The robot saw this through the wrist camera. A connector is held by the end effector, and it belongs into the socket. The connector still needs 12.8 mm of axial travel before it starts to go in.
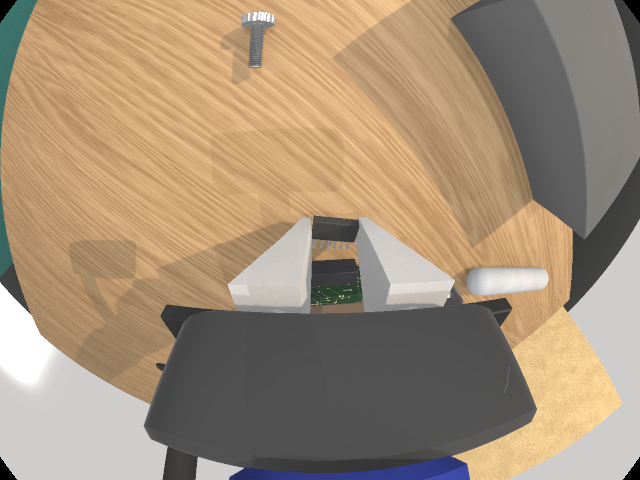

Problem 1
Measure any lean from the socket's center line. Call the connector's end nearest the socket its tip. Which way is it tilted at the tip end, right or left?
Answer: left
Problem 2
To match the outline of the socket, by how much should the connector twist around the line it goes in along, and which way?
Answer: Anticlockwise, 4.2°.
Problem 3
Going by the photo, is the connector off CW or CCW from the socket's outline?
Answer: It's off 4.2° CW.
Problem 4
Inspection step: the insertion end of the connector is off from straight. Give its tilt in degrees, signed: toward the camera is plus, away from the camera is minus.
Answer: -15.5°
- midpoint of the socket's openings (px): [330, 266]
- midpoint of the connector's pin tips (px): [330, 248]
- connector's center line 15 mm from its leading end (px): [334, 229]
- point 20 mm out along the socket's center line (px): [330, 236]
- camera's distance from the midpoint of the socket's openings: 13.7 cm
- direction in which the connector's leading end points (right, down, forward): [-0.10, 0.65, 0.75]
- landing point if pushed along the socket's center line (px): [330, 266]
